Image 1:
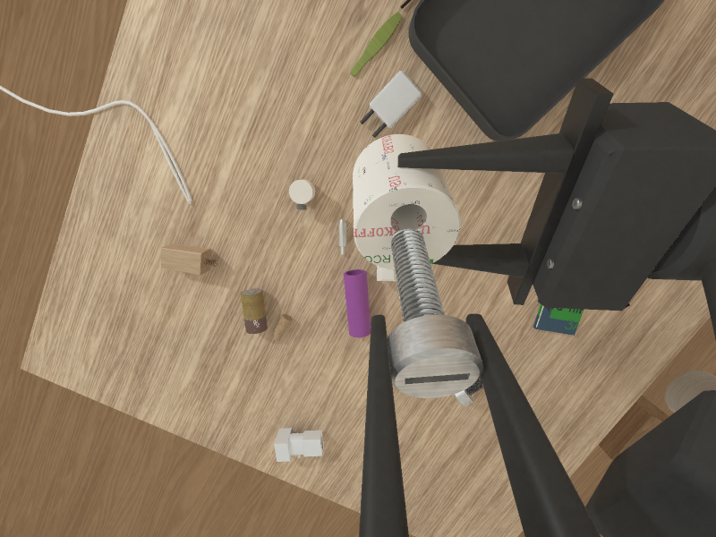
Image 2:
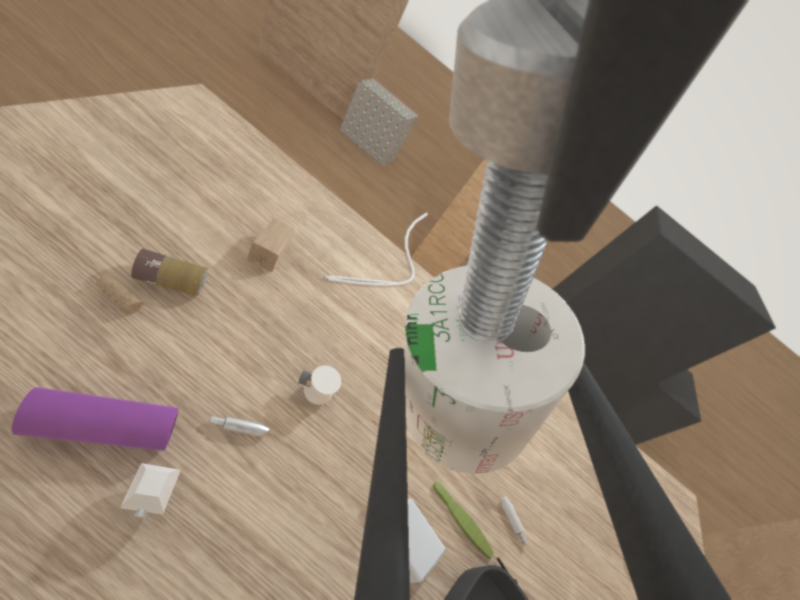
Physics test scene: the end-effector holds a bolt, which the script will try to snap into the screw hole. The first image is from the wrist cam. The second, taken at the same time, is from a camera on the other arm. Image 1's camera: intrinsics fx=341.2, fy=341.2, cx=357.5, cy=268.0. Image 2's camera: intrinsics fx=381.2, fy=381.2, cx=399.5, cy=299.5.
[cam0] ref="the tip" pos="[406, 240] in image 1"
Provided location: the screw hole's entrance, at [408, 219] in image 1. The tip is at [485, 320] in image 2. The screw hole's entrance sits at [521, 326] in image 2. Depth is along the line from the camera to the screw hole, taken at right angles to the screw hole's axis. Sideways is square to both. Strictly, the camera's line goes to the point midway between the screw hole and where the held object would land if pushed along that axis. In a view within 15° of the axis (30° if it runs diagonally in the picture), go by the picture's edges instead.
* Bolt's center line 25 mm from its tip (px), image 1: [414, 278]
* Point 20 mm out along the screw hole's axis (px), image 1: [414, 247]
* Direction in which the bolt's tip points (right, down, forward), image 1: [-0.03, -0.69, 0.72]
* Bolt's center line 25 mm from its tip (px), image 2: [503, 258]
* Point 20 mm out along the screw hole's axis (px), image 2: [540, 279]
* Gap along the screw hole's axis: 2.2 mm
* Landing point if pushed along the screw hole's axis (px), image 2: [484, 325]
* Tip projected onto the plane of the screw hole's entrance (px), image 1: [406, 237]
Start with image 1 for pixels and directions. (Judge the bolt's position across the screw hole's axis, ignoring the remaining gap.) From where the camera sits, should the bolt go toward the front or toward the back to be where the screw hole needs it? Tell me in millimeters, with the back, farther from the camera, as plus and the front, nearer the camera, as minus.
-10.0 mm
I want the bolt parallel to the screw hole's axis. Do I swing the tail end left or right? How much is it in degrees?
1° left
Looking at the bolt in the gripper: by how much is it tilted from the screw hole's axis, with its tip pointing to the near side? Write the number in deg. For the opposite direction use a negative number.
1
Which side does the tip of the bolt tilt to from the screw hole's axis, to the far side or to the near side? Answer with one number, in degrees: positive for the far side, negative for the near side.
-1
